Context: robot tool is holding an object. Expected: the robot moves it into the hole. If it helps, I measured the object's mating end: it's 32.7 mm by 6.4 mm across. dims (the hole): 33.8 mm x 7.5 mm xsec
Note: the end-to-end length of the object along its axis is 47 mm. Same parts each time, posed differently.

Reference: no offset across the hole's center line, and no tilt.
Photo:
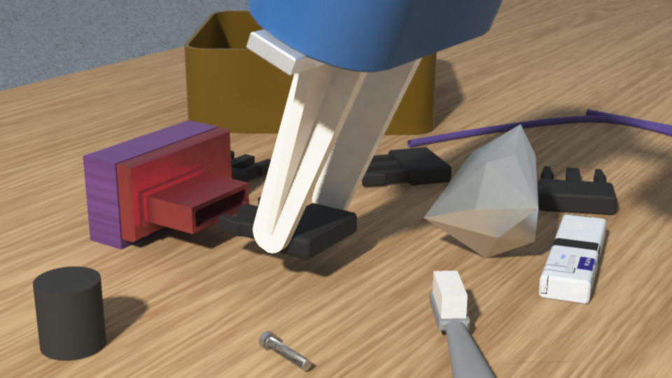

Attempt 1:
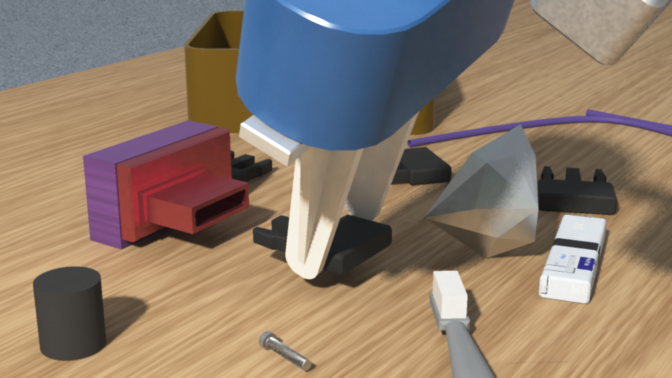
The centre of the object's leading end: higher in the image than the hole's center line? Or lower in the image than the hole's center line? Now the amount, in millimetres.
Lower, 1.1 mm
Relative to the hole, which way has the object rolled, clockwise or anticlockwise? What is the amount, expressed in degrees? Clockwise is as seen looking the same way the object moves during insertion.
Anticlockwise, 2 degrees
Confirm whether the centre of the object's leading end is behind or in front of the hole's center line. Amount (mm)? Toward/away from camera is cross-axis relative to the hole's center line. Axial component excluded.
Behind, 5.6 mm
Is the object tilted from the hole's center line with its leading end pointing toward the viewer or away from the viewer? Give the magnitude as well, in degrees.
Away, 2 degrees
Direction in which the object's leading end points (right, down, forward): [-0.81, -0.20, 0.55]

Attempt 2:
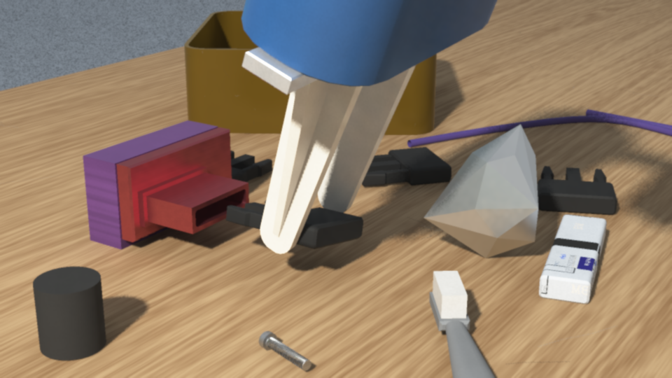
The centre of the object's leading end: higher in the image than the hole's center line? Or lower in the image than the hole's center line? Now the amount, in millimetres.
Higher, 1.9 mm
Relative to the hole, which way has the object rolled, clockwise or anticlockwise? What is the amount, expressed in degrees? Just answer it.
Clockwise, 12 degrees
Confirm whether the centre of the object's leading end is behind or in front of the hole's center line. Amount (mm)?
Behind, 3.6 mm
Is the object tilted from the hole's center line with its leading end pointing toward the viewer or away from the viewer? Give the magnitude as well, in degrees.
0 degrees
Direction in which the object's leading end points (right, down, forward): [-0.83, -0.19, 0.52]

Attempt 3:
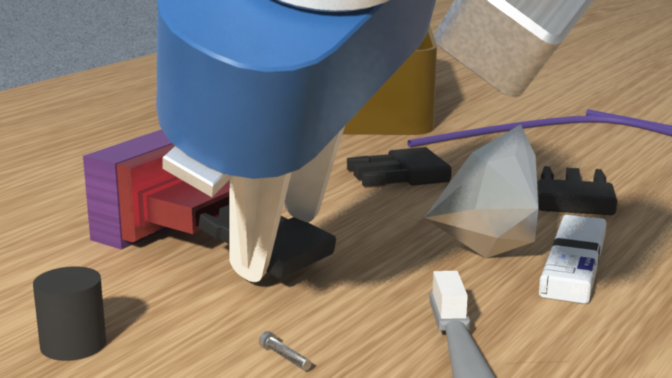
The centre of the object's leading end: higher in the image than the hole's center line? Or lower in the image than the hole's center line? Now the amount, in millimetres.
Lower, 1.9 mm
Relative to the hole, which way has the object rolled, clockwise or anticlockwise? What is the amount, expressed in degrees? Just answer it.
Clockwise, 2 degrees
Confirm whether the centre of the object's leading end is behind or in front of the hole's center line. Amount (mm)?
In front, 4.3 mm
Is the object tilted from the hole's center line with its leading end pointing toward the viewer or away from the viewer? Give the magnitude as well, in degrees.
Toward, 2 degrees
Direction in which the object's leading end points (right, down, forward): [-0.79, -0.37, 0.49]

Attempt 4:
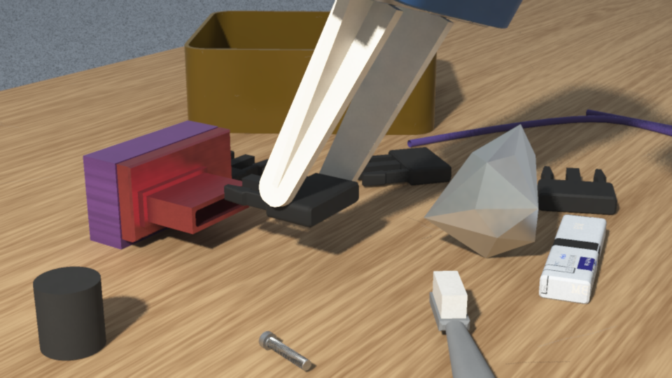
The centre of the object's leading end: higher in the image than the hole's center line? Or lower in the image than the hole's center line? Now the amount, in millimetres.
Higher, 12.9 mm
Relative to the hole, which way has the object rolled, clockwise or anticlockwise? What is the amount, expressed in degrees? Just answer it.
Anticlockwise, 1 degree
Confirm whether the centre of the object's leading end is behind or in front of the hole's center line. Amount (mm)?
Behind, 6.4 mm
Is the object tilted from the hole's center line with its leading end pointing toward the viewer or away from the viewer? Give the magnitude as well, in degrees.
Away, 1 degree
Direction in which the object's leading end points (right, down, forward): [-0.83, -0.19, 0.53]

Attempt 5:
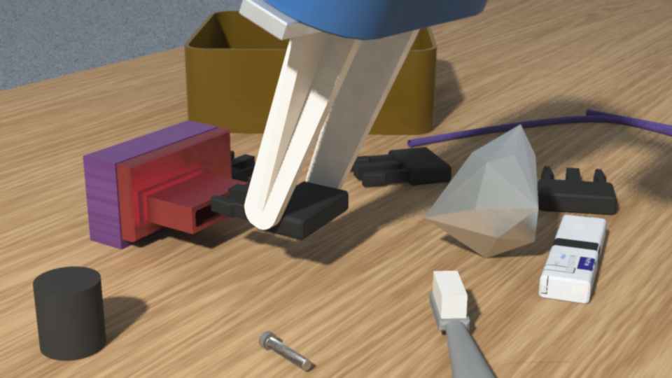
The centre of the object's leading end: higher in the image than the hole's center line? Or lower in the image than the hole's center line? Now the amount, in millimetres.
Higher, 7.3 mm
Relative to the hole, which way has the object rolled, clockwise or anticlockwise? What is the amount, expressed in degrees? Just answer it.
Anticlockwise, 2 degrees
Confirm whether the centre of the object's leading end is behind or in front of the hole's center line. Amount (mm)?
In front, 3.2 mm
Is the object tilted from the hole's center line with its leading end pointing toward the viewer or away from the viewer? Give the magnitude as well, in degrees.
Toward, 2 degrees
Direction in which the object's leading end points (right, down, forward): [-0.85, -0.19, 0.48]

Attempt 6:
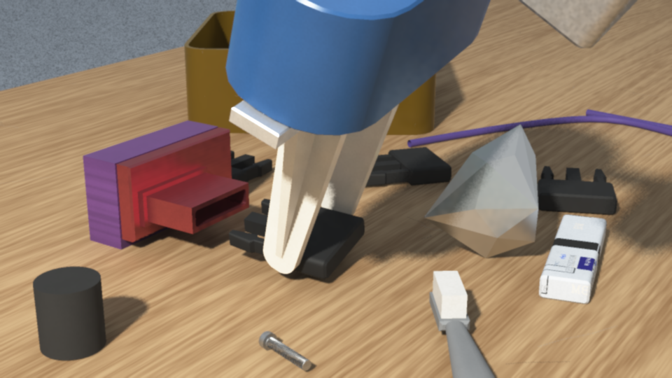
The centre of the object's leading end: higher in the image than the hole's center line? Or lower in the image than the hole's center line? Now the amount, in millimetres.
Lower, 2.9 mm
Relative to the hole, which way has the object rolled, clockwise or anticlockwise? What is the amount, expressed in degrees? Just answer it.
Anticlockwise, 12 degrees
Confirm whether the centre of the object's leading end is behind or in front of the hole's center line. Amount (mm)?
Behind, 4.6 mm
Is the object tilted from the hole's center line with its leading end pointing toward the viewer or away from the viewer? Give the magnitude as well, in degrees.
Toward, 8 degrees
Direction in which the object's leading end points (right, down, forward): [-0.89, -0.22, 0.40]

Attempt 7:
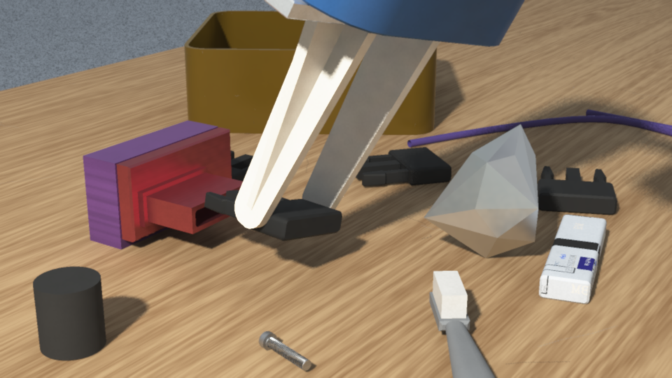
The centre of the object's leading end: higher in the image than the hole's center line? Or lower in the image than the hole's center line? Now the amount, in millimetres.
Higher, 5.2 mm
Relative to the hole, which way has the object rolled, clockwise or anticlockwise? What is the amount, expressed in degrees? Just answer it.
Clockwise, 12 degrees
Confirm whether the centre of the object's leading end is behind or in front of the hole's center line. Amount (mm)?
In front, 3.9 mm
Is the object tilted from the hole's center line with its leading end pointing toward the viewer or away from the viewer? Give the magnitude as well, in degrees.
Away, 5 degrees
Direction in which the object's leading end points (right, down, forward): [-0.77, -0.24, 0.59]
